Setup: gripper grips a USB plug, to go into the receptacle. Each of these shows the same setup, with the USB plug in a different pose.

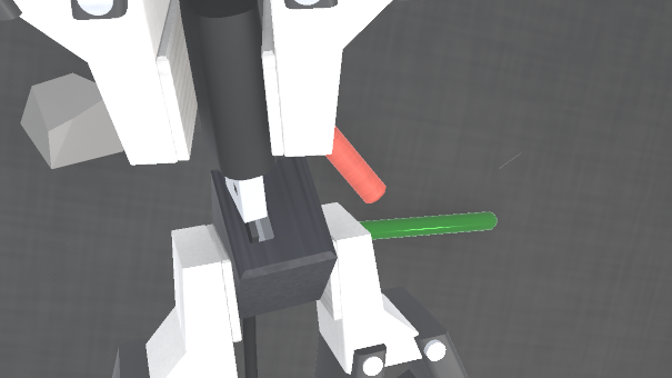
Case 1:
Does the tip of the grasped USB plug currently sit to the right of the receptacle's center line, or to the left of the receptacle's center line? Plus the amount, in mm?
1.6 mm left

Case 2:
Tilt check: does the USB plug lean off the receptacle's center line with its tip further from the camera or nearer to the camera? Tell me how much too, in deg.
24° nearer

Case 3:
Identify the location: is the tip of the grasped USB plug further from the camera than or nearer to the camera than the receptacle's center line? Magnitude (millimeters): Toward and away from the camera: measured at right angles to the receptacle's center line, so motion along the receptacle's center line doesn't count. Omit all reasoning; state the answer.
1.0 mm further

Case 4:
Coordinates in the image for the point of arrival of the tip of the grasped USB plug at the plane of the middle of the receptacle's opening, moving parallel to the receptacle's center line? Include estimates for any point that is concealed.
(246, 206)

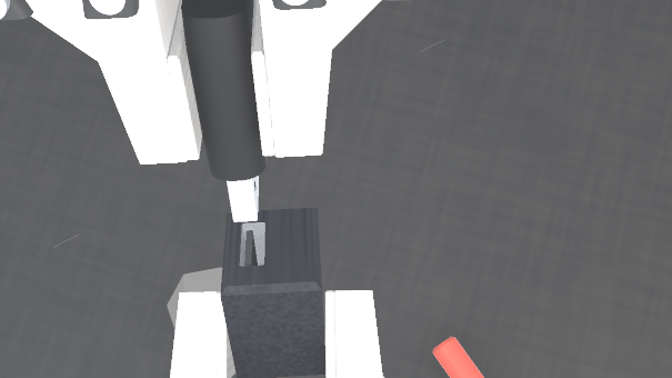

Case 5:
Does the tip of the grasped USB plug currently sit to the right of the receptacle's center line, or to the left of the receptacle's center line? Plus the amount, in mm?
0.0 mm

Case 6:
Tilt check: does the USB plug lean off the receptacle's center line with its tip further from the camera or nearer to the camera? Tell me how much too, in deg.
0°

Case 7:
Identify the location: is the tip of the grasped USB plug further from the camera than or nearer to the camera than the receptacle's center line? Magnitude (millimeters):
0.0 mm

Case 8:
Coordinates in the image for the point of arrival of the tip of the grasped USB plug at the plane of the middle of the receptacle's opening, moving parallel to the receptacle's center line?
(252, 243)

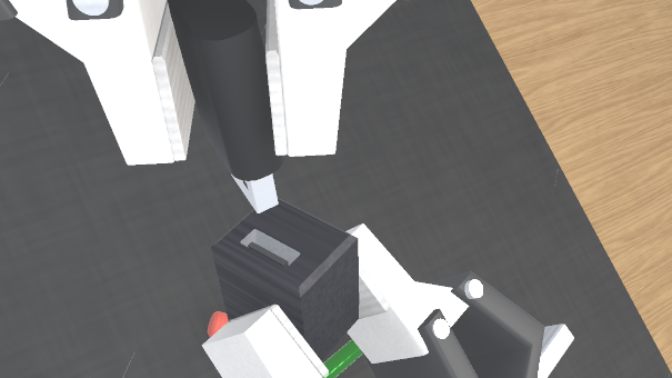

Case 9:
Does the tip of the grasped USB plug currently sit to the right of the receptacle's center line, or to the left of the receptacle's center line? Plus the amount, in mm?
1.3 mm left

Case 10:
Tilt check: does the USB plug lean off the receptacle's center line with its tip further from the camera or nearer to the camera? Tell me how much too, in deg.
6° further

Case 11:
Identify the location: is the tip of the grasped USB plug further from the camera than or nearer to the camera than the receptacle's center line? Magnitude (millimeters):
3.2 mm further

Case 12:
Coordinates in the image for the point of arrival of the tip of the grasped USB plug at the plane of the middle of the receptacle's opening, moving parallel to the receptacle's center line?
(262, 237)

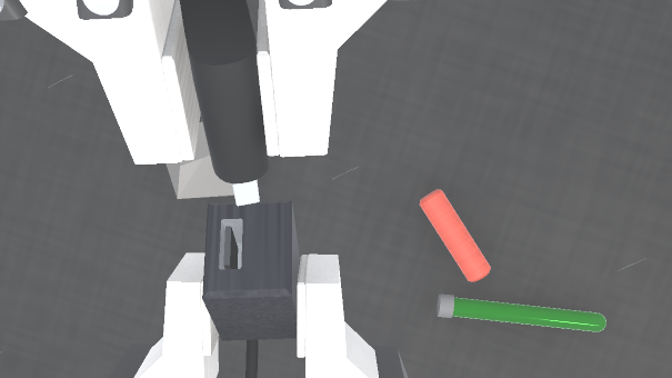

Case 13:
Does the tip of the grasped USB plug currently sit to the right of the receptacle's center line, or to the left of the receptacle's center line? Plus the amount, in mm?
6.0 mm right

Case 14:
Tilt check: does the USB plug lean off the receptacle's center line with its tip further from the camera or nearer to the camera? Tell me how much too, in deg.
1° nearer

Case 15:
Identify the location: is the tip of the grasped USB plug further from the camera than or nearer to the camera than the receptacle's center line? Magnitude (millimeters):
1.2 mm further

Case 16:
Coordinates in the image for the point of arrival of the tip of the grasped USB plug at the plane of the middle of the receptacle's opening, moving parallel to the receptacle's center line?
(256, 231)

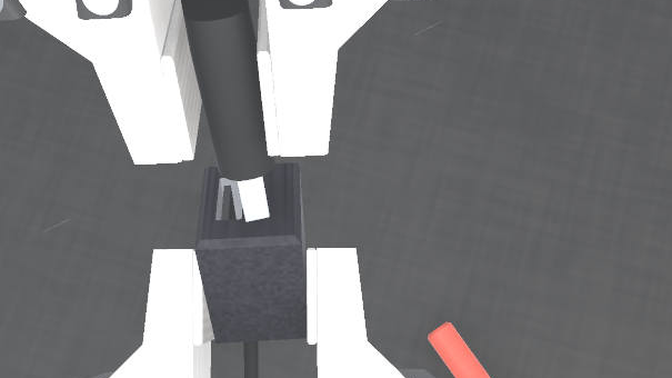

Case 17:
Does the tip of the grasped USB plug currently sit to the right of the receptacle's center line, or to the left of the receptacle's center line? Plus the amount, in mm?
4.2 mm right

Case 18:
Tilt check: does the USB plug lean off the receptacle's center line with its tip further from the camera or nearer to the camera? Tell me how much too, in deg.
1° further

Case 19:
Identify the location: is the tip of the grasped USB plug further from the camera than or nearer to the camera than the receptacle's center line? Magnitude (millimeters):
1.7 mm nearer

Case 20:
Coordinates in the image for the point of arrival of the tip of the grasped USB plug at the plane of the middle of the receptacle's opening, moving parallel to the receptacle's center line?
(253, 200)

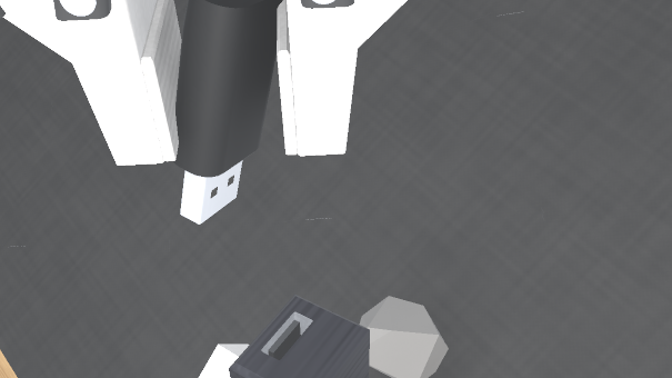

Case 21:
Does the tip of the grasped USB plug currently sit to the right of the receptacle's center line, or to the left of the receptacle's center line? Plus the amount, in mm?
11.6 mm left

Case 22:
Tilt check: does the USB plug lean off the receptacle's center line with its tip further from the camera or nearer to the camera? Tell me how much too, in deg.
3° nearer

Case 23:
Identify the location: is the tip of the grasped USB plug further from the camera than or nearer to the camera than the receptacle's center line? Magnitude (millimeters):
9.5 mm further

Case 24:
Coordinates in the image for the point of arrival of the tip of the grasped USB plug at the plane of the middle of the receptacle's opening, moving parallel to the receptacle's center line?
(228, 309)

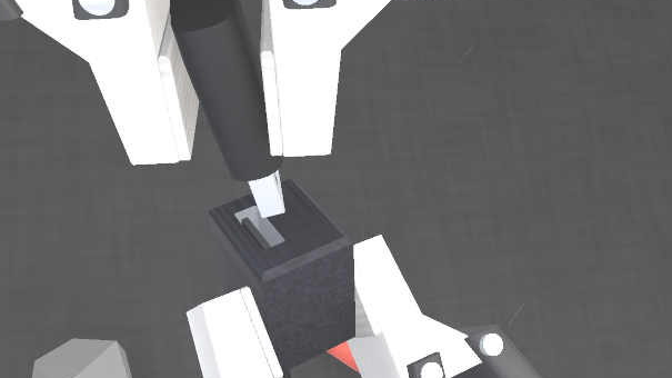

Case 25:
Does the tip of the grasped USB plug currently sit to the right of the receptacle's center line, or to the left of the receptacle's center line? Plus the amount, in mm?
3.0 mm right

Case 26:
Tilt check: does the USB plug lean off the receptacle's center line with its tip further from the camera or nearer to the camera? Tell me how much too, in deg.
4° further

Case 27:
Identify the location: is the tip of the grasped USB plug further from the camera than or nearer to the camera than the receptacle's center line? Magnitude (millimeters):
4.0 mm further

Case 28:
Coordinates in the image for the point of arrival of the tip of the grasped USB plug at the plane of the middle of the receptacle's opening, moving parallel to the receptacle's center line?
(272, 211)
